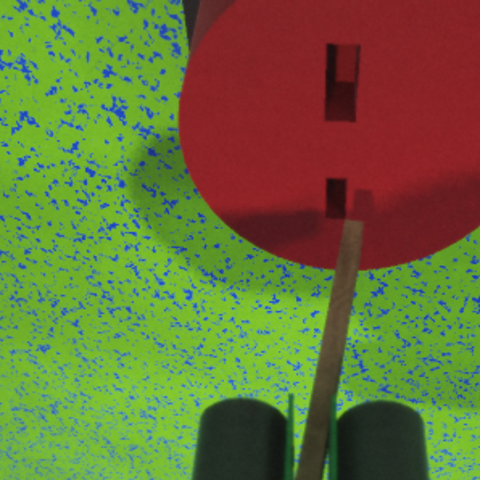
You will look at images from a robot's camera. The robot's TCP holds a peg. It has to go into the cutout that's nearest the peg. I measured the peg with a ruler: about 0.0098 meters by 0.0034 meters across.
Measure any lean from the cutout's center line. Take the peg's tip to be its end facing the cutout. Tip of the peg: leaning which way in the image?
Right

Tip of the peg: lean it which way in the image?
Left

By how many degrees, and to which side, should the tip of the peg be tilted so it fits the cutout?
8° to the left

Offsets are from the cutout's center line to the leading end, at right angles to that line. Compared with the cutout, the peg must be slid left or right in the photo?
Left

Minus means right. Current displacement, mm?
-3.1 mm
